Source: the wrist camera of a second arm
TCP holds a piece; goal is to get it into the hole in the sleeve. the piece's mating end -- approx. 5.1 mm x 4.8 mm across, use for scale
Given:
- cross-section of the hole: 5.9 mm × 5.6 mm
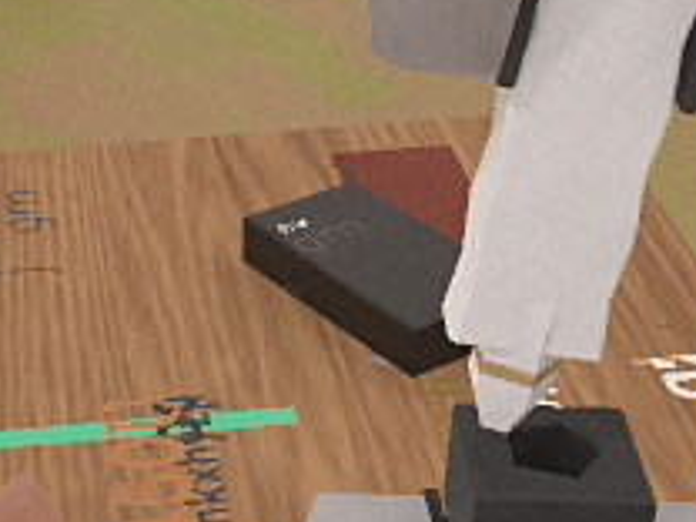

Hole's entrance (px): (552, 447)
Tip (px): (497, 421)
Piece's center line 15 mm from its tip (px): (556, 197)
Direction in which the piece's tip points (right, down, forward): [-0.14, 0.87, 0.48]
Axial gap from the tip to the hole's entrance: 1.7 mm
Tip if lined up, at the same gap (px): (556, 423)
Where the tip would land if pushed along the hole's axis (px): (493, 444)
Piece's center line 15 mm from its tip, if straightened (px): (527, 195)
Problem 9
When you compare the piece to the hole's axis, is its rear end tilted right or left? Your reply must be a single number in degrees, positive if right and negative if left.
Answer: 6.0
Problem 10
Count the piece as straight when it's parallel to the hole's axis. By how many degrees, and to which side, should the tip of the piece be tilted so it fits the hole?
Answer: 6.0° to the right
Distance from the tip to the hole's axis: 3.5 mm
